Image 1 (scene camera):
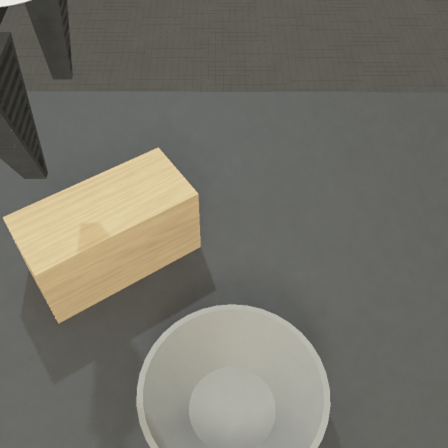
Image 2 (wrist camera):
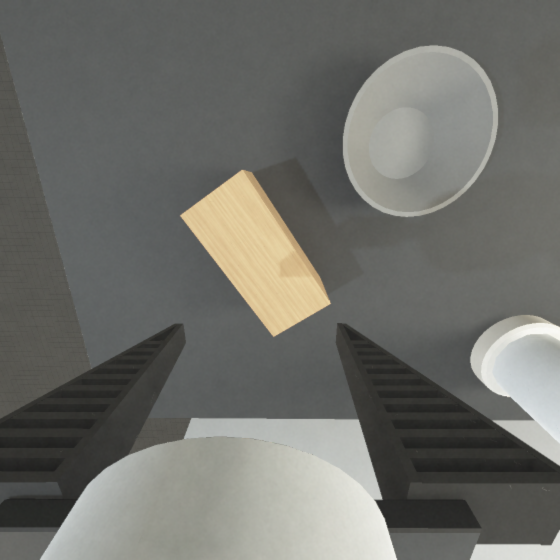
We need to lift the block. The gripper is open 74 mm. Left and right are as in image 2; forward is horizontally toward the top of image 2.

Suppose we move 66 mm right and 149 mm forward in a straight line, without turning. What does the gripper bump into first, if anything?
Nothing
